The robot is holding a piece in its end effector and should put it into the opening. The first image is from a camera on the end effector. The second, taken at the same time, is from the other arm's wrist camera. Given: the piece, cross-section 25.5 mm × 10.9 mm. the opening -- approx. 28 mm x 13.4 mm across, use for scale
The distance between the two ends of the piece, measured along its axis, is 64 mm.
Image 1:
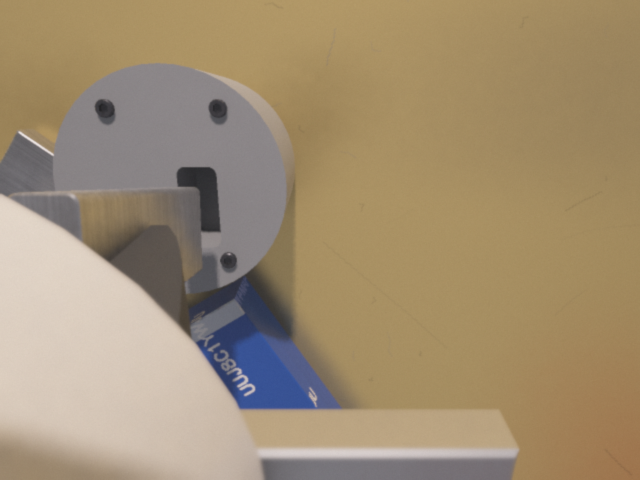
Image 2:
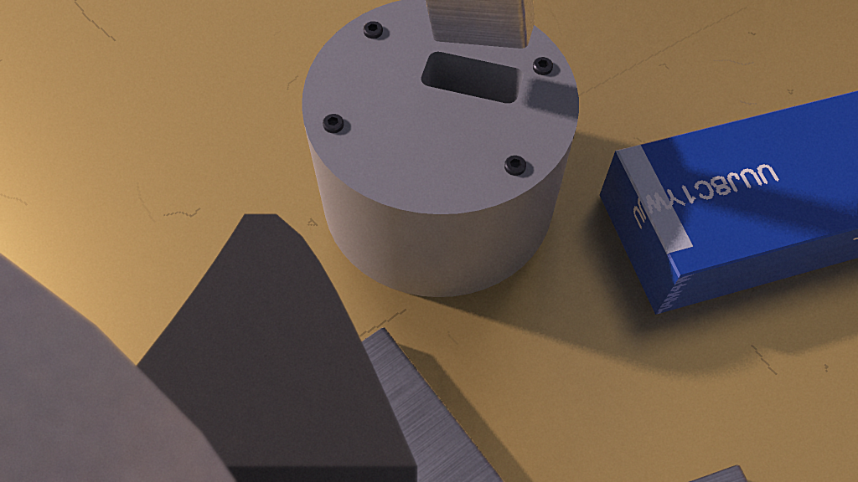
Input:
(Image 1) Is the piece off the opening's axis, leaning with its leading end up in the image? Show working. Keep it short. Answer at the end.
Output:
Leading end at [183, 230]
30 mm back along its center line: [141, 244]
If it were straight, that would be at [143, 266]
The difference has a component of 21.1 px up in the image
At about 4.12 px/mm, that's 21.1 / 4.12 = 5.1 mm
Its tail end leans asin(5.1 / 30) = 10° that way, so its leading end points down in the image
So: no
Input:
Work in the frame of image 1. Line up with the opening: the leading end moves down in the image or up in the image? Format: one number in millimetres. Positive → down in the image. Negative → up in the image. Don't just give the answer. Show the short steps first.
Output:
Leading end at [183, 230], opening at [199, 208]
Gap along the axis ≈ 18.8 mm
Pushed straight in, it lands at [200, 214]
Its miss has a component of 6.2 px down in the image
Scale that way ≈ 2.87 px/mm
Offset = 6.2 / 2.87 = 2.2 mm
So: -2.2
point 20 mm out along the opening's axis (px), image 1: [181, 224]
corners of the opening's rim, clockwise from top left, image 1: [175, 166], [216, 166], [221, 247], [183, 247]
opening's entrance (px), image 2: [472, 77]
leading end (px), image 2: [483, 31]
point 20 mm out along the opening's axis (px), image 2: [475, 26]
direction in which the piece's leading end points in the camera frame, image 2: [0.16, 0.52, 0.84]
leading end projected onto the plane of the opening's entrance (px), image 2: [479, 78]
